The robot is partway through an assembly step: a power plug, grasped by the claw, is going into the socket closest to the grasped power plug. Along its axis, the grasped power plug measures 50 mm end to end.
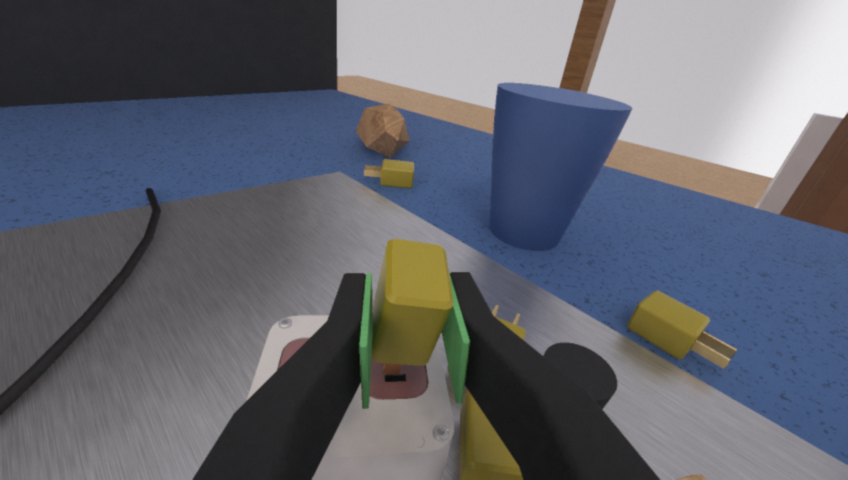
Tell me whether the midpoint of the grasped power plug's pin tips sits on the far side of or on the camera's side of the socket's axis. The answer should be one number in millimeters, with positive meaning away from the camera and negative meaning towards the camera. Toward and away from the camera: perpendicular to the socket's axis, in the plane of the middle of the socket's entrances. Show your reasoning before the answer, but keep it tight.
Lower end at (390, 358), socket at (394, 365)
Gap along the axis ≈ 2.9 mm
Pushed straight in, it lands at (390, 363)
Its miss has a component of 0.8 px away from the camera
Scale that way ≈ 1.99 px/mm
Offset = 0.8 / 1.99 = 0.4 mm
=> 0.4
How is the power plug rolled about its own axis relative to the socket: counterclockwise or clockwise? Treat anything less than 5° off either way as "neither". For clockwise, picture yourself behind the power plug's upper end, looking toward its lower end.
neither
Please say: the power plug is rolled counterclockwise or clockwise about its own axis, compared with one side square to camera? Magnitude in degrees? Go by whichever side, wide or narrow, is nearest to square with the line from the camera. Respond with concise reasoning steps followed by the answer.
Across its lower end, its midline runs from (382, 358) to (398, 359)
Square to the camera, that would run from (383, 356) to (398, 361)
So it's rolled about 15° counterclockwise
=> Counterclockwise, 15°
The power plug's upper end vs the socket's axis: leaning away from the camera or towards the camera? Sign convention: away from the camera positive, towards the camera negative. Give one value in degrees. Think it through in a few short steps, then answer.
Lower end at (390, 358)
50 mm back along its center line: (419, 268)
If it were straight, that would be at (400, 251)
The difference has a component of 12.8 px towards the camera
At about 1.71 px/mm, that's 12.8 / 1.71 = 7.5 mm
Its upper end leans asin(7.5 / 50) = 9° that way, so its lower end points away from the camera
=> -9
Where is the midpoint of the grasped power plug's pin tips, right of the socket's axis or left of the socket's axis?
Left
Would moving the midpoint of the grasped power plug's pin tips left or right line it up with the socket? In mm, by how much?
Right, 1.8 mm
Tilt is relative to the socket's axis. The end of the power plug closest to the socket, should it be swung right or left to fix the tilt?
It should be swung right.
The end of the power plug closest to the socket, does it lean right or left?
It leans left.
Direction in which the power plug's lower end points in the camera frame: [-0.25, 0.75, 0.61]
